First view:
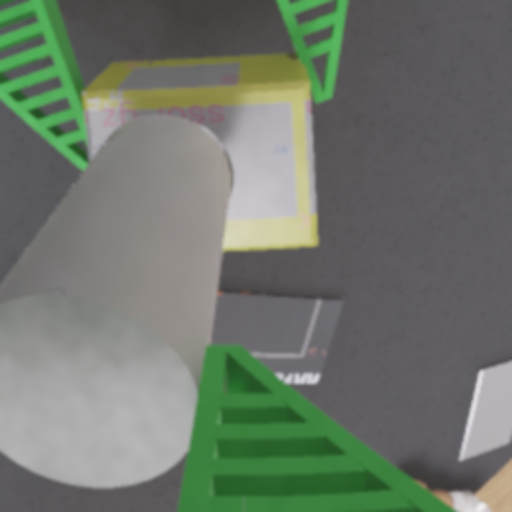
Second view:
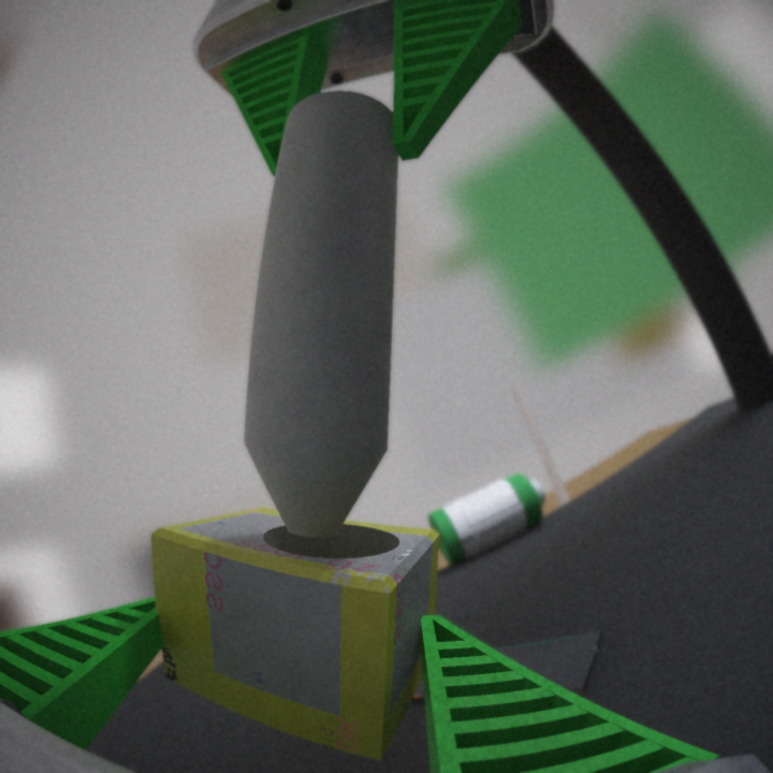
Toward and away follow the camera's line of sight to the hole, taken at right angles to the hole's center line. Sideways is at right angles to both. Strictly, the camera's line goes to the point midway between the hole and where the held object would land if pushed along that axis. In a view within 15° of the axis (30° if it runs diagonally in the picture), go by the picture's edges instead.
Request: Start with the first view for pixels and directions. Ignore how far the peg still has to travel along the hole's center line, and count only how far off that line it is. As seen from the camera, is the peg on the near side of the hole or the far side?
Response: near

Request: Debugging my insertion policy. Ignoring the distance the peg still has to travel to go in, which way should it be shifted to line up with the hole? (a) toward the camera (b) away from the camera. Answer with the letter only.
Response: b

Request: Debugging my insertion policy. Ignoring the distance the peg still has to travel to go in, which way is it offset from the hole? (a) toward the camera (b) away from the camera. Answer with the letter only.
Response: a
